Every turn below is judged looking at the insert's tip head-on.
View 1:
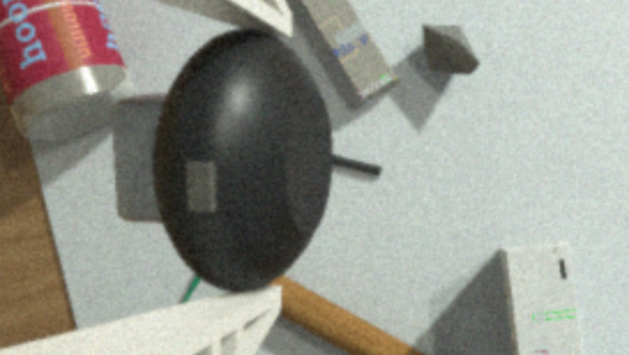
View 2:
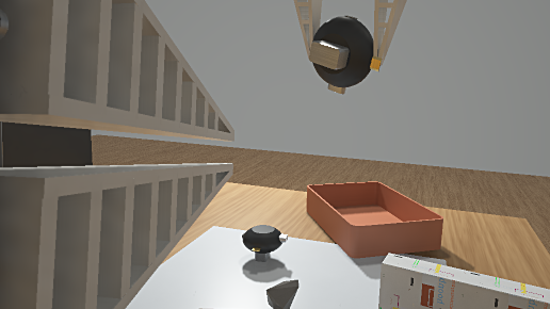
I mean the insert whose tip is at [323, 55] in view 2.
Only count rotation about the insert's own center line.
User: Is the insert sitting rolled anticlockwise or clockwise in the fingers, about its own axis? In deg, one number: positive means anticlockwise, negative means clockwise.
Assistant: -11

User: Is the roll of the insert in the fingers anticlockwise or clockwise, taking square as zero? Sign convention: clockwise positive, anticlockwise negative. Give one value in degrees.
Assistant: +11
